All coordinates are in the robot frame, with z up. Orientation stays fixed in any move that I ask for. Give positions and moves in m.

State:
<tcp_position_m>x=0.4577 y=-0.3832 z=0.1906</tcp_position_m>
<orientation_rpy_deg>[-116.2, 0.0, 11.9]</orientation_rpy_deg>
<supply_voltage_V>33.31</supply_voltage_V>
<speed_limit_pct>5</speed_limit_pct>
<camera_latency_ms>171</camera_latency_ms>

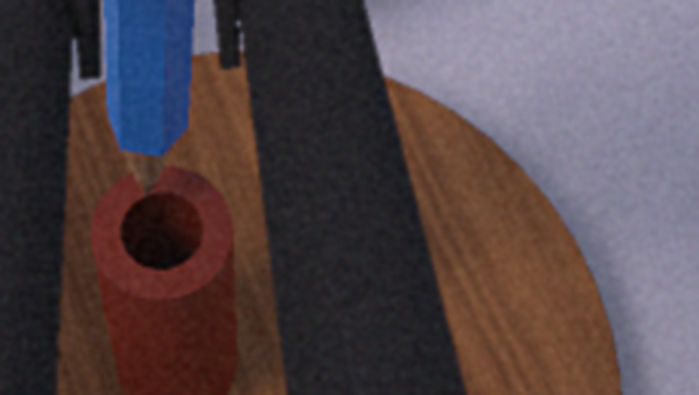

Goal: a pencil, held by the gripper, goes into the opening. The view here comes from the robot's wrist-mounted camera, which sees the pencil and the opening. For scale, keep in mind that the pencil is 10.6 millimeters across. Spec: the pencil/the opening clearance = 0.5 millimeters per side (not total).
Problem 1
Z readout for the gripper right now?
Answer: 0.1906
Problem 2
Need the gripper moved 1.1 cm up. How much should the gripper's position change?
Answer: x=0.0000 y=0.0000 z=0.0110
